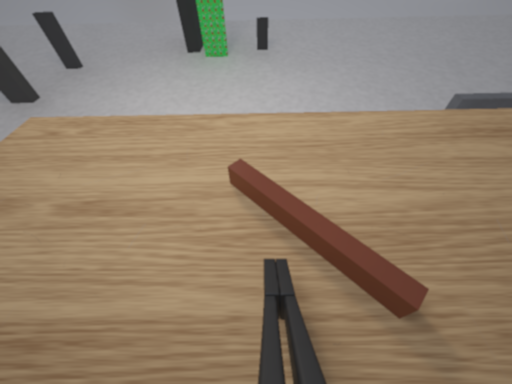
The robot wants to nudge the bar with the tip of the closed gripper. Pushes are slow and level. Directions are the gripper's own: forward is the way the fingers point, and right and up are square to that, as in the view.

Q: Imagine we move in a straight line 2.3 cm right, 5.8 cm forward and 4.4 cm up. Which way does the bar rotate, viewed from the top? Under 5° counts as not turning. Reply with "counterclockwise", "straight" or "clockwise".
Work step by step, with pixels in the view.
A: The push goes from (275, 268) to (296, 187).
In the view, it goes mostly up.
The center of mass is at (304, 222). Projected to the push's height, it's at (305, 218).
The push's line passes left of the center of mass.
Pushing up, left of the center of mass, turns it clockwise.
Answer: clockwise

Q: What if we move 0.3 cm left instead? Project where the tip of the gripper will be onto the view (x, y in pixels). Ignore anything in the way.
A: (270, 268)

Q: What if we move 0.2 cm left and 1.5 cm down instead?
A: (271, 288)

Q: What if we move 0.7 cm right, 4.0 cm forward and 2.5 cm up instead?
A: (280, 214)
